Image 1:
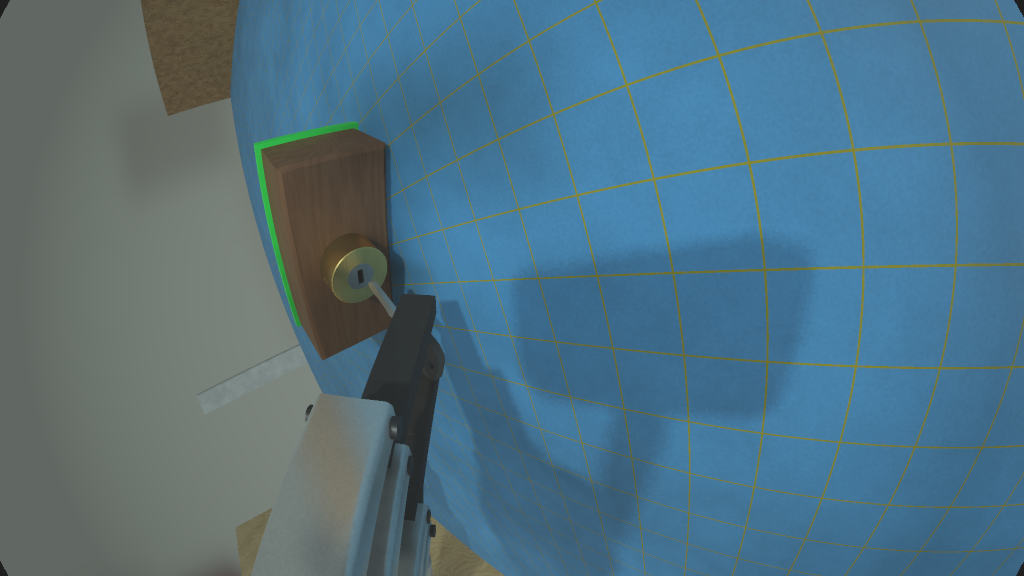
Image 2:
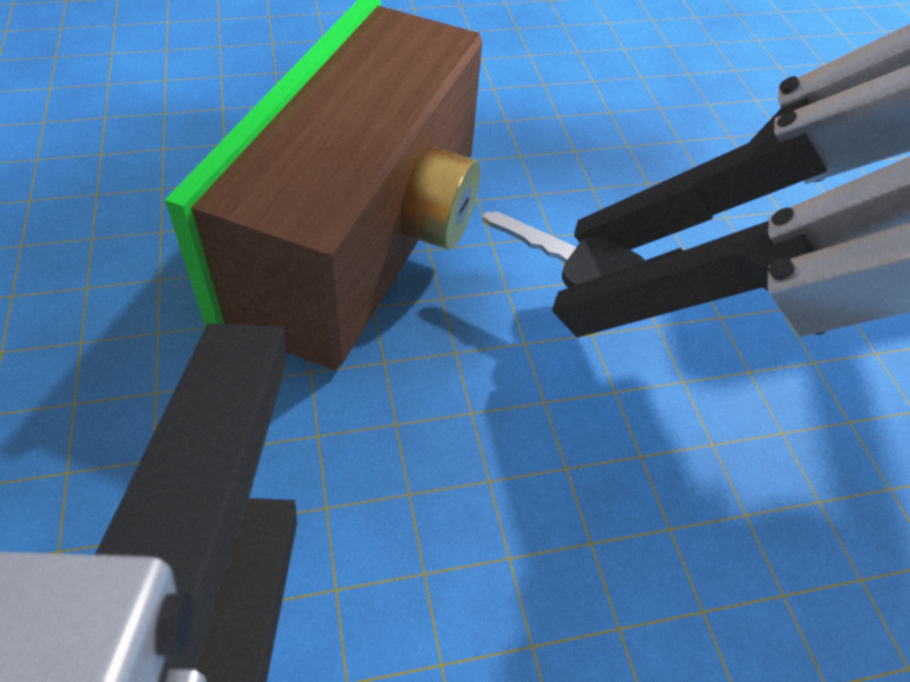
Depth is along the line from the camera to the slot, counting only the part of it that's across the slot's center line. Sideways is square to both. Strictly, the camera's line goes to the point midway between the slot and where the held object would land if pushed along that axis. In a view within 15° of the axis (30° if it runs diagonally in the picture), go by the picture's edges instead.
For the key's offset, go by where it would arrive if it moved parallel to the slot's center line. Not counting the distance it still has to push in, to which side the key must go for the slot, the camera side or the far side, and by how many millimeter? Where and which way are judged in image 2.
To the camera side, 1 mm.
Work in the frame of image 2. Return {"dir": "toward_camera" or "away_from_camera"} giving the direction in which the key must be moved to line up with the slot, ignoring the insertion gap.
{"dir": "toward_camera"}
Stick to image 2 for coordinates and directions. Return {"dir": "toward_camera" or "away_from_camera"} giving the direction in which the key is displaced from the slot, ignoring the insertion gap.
{"dir": "away_from_camera"}
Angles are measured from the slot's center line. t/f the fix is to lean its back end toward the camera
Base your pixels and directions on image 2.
false
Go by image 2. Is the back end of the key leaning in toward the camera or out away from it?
toward
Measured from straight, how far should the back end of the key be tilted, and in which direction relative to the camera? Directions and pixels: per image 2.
6.6°, away from the camera
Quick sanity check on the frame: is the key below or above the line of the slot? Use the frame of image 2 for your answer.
Below
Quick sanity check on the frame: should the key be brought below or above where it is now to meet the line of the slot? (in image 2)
Above
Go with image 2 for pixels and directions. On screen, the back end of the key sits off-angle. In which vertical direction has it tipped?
Down
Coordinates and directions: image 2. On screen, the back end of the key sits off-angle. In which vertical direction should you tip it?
Up
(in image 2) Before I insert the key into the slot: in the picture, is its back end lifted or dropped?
Dropped
